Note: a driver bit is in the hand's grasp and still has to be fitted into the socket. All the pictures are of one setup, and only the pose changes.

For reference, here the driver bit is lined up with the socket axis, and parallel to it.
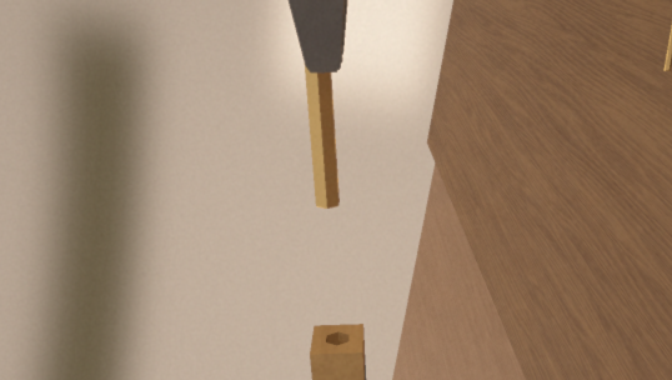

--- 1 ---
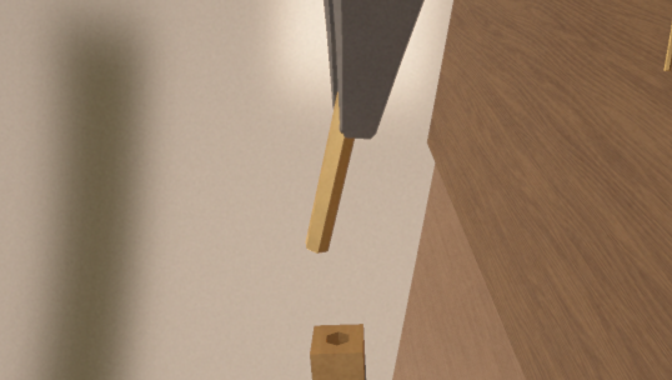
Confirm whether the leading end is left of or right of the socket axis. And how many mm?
left, 2.3 mm
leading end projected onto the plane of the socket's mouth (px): [324, 340]

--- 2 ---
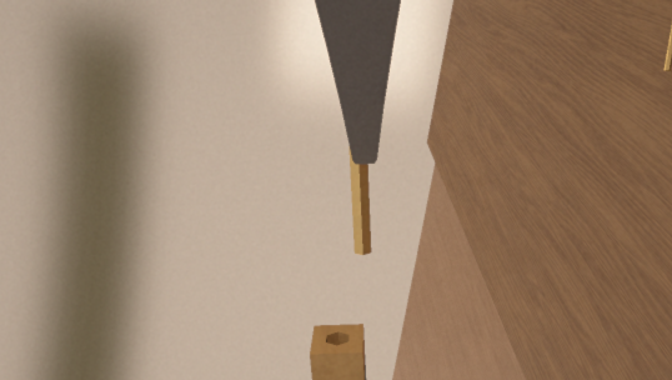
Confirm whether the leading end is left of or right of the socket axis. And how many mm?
right, 5.7 mm
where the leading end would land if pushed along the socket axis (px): [363, 263]

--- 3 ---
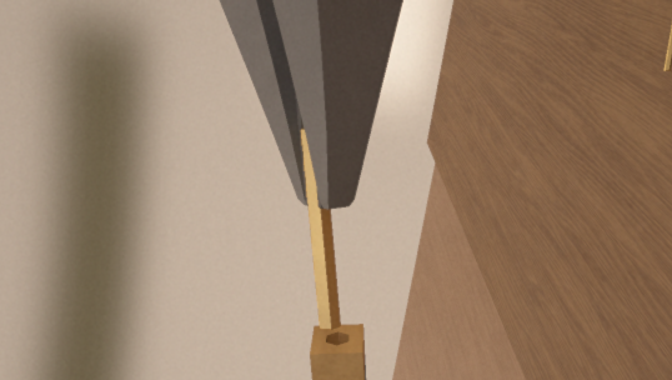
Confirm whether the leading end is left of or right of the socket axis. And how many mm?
left, 1.1 mm
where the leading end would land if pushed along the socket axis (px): [331, 338]
